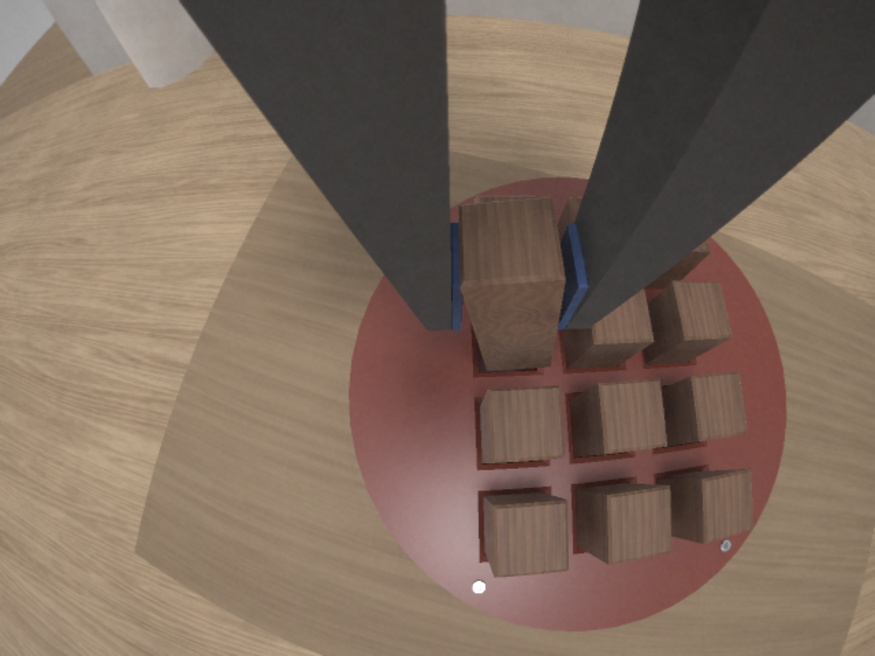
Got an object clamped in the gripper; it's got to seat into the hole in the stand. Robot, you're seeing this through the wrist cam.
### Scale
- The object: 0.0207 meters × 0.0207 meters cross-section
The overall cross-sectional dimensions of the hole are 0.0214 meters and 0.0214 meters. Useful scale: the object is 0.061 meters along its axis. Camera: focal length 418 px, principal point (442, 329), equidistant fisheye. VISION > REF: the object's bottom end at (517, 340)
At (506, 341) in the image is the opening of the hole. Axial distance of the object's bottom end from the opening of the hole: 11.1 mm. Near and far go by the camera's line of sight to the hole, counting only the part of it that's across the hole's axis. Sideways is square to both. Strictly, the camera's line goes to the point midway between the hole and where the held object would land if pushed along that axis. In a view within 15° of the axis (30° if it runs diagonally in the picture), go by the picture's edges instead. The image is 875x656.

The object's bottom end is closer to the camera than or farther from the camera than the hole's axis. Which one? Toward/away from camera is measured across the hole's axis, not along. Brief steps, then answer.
Tip at (517, 340), hole at (506, 341)
Gap along the axis ≈ 11.1 mm
Pushed straight in, it lands at (512, 349)
Its miss has a component of 4.2 px closer to the camera
Scale that way ≈ 2.64 px/mm
Offset = 4.2 / 2.64 = 1.6 mm
So: closer
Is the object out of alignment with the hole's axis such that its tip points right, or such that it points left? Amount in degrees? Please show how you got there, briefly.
Tip at (517, 340)
50 mm back along its center line: (511, 263)
If it were straight, that would be at (548, 274)
The difference has a component of 38.9 px left
At about 4.45 px/mm, that's 38.9 / 4.45 = 8.7 mm
Its upper end leans asin(8.7 / 50) = 10° that way, so its tip points right
So: right, 10°
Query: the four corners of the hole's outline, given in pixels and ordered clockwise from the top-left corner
(475, 314), (533, 313), (538, 369), (478, 371)
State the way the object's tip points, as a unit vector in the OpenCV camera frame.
[0.19, 0.37, 0.91]
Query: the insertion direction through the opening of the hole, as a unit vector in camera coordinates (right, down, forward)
[0.02, 0.32, 0.95]
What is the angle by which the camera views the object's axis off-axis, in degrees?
20°
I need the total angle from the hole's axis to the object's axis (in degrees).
10°
